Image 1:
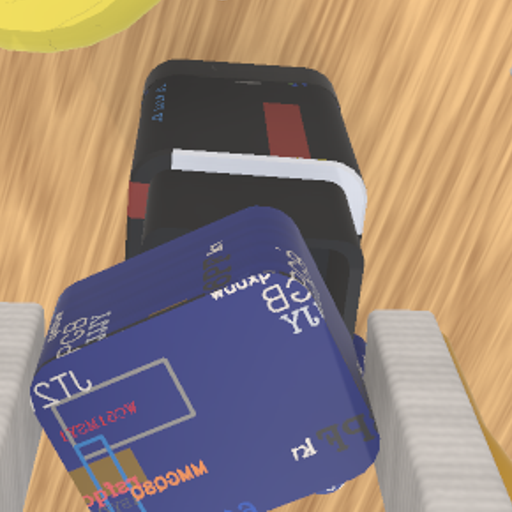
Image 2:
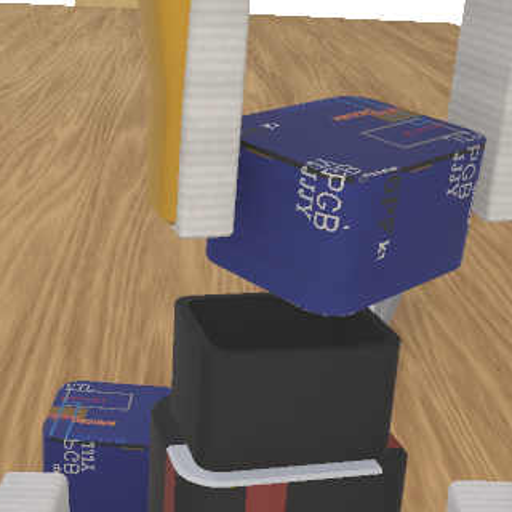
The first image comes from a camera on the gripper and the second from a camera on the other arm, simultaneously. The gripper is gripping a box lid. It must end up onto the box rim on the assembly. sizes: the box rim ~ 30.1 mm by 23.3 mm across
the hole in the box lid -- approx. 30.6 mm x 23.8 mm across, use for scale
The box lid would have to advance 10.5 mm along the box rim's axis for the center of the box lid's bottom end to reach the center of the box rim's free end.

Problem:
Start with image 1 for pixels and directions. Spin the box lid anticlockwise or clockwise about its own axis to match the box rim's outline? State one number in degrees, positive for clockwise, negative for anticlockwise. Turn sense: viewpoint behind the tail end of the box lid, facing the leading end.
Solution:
30
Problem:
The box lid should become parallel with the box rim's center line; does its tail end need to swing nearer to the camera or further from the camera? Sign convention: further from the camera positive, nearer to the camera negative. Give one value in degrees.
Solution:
6
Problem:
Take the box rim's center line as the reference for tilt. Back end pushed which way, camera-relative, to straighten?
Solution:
Away from the camera.
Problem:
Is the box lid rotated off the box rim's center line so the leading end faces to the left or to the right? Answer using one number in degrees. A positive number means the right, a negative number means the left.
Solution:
0
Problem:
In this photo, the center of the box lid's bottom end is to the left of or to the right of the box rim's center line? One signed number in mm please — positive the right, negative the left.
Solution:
-6
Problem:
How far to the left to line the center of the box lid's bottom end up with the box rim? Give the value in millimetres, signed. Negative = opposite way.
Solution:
-6
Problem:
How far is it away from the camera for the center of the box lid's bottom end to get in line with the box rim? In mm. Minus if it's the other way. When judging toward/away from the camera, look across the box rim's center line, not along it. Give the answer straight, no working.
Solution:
3
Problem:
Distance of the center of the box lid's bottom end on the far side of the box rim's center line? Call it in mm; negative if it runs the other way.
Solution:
-3
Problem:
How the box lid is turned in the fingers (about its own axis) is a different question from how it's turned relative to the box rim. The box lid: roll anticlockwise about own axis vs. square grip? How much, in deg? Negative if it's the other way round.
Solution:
26
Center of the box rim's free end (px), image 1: (246, 308)
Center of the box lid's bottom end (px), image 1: (204, 332)
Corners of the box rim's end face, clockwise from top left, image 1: (142, 225), (367, 242), (346, 387), (133, 370)
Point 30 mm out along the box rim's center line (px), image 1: (256, 461)
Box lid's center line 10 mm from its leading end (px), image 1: (203, 374)
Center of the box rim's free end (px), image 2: (284, 319)
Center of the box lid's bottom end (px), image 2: (334, 258)
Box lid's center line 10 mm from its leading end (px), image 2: (343, 194)
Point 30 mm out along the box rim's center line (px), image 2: (299, 123)
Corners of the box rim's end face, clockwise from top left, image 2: (170, 296), (348, 288), (409, 345), (206, 357)
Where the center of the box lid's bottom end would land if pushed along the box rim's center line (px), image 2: (328, 324)
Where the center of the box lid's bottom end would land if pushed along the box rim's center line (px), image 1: (204, 288)
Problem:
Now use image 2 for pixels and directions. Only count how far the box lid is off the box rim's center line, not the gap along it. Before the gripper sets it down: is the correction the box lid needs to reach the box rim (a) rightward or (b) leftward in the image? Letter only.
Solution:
b
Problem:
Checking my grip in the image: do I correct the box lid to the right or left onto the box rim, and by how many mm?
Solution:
Left, 7 mm
